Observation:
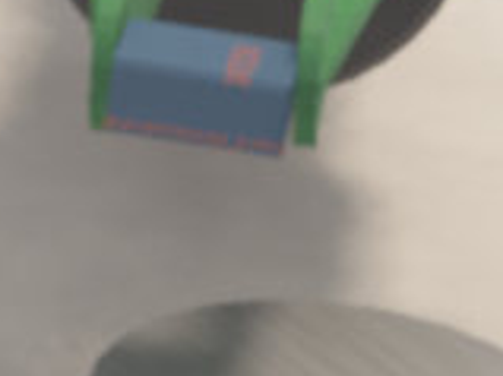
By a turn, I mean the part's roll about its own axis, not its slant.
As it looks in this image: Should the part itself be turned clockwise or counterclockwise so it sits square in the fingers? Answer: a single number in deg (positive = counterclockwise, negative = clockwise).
+4.2
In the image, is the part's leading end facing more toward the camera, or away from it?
Toward
